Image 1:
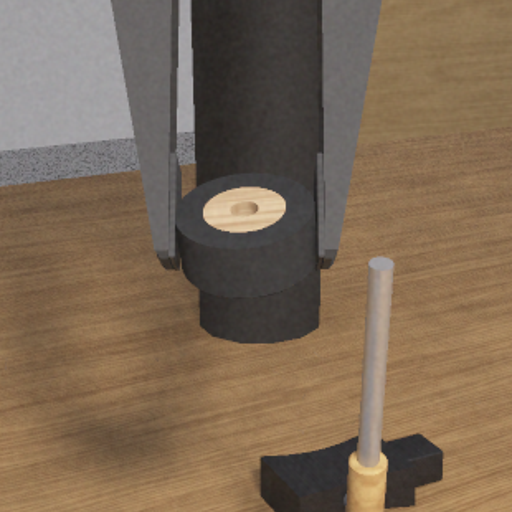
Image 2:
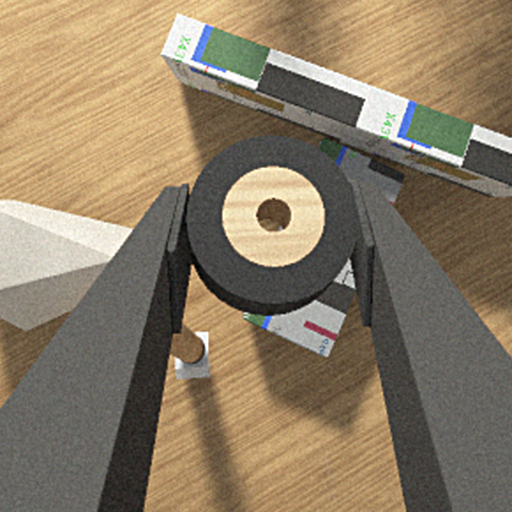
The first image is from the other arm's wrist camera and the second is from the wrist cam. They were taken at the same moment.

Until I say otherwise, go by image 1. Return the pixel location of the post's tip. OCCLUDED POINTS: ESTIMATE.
(381,263)
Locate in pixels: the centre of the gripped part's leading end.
(250,259)
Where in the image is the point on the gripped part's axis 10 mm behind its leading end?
(246,224)
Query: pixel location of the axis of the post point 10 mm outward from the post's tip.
(383,229)
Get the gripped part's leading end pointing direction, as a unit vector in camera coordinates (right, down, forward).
[0.05, 0.83, 0.55]
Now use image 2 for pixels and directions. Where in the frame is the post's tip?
(110,291)
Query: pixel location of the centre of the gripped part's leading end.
(268,235)
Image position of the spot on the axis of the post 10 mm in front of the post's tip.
(99,283)
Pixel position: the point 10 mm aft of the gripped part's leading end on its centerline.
(272,221)
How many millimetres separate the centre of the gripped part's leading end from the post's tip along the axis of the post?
7.2 mm
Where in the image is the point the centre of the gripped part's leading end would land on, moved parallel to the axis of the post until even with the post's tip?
(268,242)
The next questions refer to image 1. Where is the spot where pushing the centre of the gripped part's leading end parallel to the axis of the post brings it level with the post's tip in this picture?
(250,284)
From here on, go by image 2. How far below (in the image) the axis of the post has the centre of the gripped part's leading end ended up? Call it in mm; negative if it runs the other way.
-10.6
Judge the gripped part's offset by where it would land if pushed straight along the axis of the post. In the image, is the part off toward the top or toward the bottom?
Top
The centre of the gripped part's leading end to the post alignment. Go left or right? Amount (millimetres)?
32.5 mm left
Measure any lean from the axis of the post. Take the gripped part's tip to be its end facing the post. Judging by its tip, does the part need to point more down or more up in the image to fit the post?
up
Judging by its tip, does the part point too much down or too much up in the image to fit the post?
down
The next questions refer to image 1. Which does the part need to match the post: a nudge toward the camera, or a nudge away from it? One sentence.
It needs a nudge away from the camera.
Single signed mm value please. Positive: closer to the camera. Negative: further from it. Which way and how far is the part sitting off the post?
11.3
